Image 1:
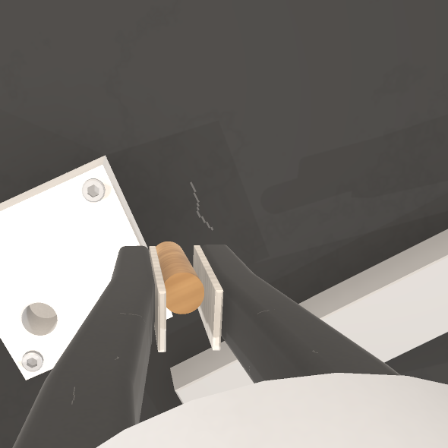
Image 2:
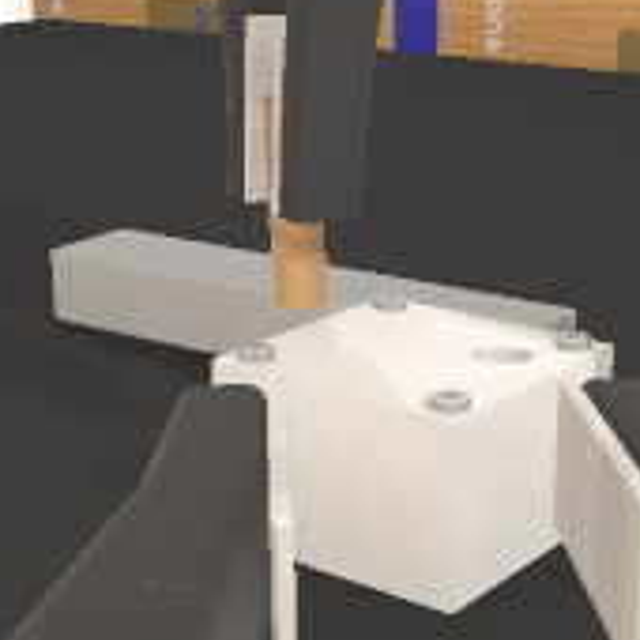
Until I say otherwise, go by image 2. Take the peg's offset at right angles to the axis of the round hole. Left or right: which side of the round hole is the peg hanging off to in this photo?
left
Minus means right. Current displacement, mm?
37.8 mm
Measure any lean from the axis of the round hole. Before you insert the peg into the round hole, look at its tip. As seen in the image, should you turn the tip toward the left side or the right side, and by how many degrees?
The left side, 3 degrees
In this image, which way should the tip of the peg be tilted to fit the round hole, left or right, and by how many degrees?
Left, 3 degrees
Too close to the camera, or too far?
Too far.
